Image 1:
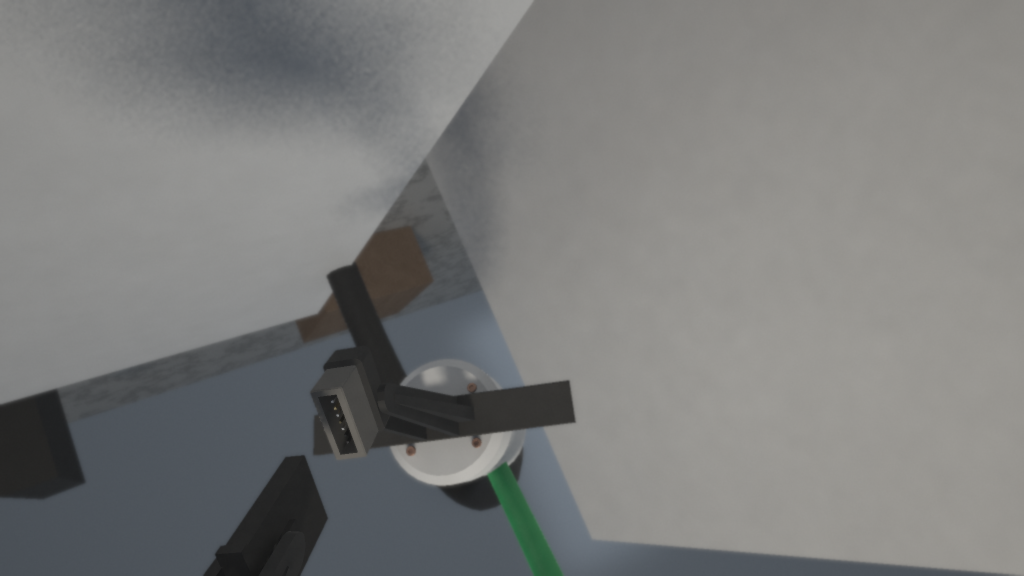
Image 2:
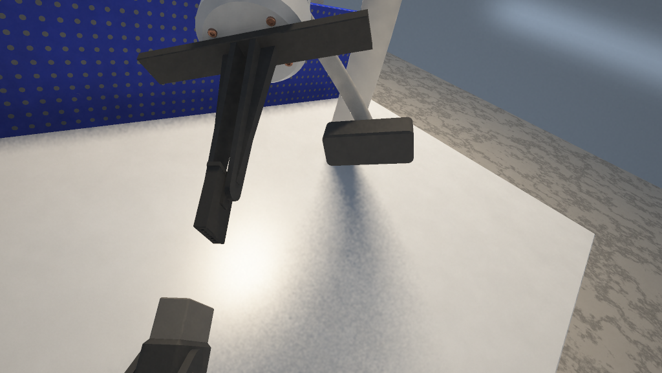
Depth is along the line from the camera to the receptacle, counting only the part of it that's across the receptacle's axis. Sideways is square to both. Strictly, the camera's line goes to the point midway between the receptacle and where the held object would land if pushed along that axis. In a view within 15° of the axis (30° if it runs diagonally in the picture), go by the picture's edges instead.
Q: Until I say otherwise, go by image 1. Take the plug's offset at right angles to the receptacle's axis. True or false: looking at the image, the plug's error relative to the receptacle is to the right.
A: True
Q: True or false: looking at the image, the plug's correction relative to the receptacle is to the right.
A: False
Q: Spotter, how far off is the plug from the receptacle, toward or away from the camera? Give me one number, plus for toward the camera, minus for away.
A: +1.5 mm
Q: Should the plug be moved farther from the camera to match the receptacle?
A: Yes
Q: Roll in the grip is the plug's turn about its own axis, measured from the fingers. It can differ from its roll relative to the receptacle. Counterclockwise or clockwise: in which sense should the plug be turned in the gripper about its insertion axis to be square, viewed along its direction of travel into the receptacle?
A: Clockwise
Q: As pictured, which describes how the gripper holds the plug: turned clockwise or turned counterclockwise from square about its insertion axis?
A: It's held turned counterclockwise from square.
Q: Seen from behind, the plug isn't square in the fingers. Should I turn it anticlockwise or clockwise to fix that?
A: clockwise
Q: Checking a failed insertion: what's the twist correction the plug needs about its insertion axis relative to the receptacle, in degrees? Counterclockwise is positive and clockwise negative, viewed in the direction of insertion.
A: 2.3°
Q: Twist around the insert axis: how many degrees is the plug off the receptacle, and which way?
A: 2.3°, clockwise
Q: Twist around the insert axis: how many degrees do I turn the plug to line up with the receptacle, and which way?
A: 2.3°, counterclockwise
